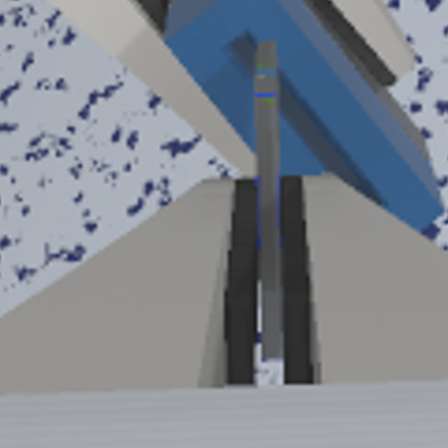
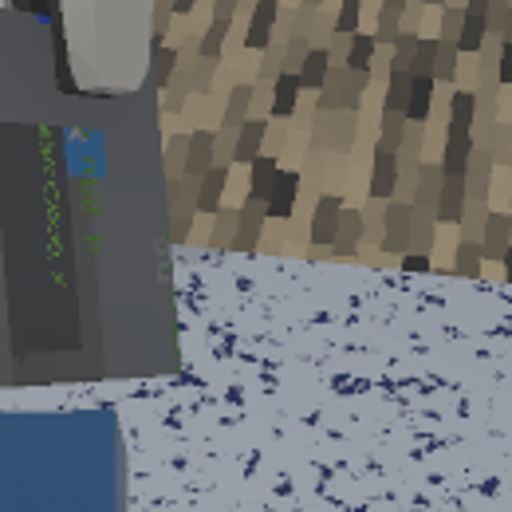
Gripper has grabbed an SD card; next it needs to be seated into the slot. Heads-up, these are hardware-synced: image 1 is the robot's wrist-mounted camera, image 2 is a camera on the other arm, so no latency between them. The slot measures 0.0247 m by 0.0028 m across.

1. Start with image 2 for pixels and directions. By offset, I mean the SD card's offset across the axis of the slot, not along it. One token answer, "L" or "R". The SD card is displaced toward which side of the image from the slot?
R

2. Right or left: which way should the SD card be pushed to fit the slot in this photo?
It should be pushed to the left.

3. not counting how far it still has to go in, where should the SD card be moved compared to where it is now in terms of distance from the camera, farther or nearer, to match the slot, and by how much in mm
farther, 1.7 mm

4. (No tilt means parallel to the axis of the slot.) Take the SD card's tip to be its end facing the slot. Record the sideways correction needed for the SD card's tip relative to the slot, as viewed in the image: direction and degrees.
Left, 4.9°

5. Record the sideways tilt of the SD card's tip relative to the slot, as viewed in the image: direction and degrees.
Right, 4.9°

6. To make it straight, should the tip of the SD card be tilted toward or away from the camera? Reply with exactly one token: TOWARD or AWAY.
TOWARD

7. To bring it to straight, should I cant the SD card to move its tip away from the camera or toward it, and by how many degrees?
Tip toward the camera, 7.3°

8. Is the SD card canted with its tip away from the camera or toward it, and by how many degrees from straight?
Tip away from the camera, 7.3°
